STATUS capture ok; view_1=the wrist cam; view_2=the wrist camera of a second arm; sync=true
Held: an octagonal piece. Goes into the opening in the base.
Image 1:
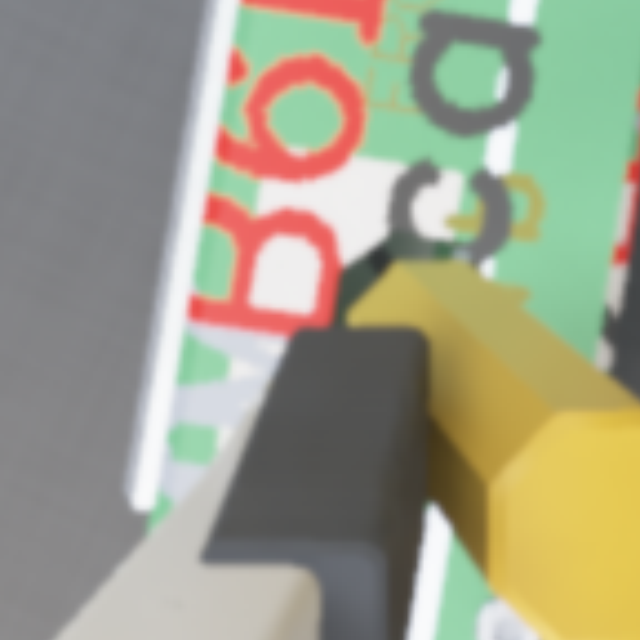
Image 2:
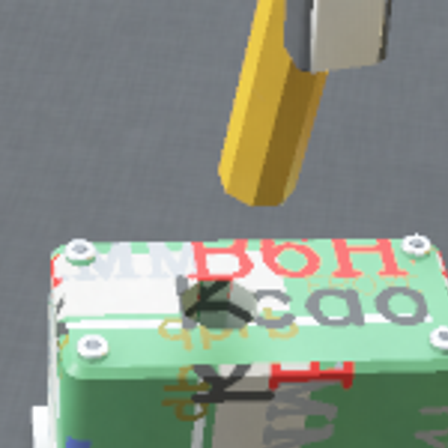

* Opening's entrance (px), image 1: (412, 316)
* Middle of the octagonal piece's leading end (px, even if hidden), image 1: (428, 344)
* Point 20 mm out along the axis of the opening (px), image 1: (419, 373)
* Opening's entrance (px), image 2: (220, 303)
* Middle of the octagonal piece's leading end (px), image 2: (255, 183)
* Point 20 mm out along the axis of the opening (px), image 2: (230, 215)
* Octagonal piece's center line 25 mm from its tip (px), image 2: (286, 67)
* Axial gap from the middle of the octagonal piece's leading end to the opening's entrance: 0.027 m
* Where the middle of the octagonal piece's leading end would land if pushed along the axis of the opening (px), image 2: (240, 302)
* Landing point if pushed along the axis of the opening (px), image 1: (417, 272)
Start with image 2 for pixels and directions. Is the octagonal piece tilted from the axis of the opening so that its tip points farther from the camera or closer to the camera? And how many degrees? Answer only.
Farther, 5.7 degrees
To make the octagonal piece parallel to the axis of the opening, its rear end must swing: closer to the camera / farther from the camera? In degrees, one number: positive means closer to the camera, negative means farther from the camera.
-5.7
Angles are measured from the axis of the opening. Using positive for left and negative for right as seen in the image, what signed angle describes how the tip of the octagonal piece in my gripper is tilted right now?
5.7°
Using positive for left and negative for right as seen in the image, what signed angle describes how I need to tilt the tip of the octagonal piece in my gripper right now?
-5.7°
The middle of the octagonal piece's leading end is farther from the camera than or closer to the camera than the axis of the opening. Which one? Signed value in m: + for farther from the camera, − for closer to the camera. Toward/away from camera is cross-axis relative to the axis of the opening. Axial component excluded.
+0.001
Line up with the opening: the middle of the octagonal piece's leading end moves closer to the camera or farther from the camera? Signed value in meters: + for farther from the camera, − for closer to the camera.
-0.001
